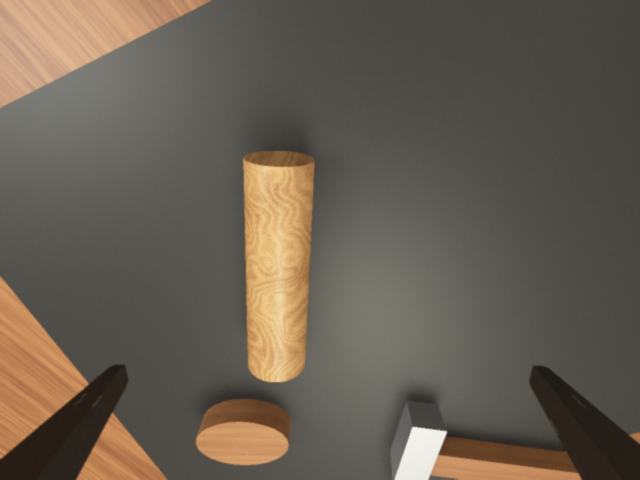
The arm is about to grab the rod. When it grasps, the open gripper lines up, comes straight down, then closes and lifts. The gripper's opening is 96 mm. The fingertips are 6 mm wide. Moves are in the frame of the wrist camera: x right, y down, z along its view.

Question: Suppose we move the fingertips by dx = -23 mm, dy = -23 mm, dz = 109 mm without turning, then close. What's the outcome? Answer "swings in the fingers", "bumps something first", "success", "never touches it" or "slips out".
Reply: success
